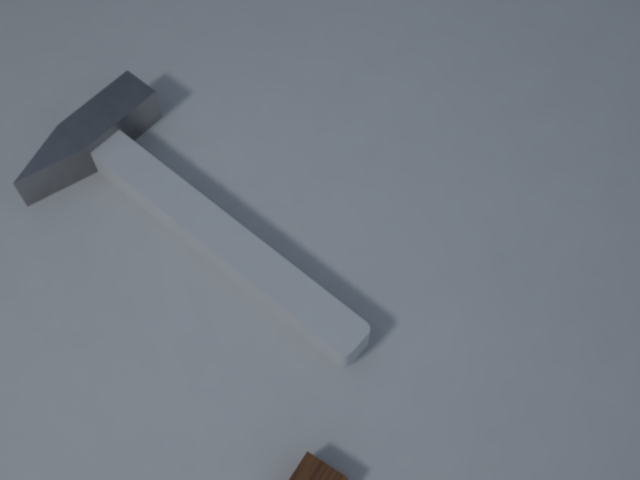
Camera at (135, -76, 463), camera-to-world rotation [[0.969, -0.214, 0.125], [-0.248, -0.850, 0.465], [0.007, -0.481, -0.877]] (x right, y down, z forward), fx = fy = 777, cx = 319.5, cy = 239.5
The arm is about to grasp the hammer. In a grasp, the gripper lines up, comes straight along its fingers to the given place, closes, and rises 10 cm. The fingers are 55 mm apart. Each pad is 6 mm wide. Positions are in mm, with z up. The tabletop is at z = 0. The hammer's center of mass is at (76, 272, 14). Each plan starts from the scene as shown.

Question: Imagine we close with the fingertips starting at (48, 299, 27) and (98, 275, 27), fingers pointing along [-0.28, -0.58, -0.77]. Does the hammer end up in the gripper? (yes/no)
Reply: no

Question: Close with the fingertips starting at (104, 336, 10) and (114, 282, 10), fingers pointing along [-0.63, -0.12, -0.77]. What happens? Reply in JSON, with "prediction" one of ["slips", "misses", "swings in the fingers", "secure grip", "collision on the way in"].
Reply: {"prediction": "slips"}
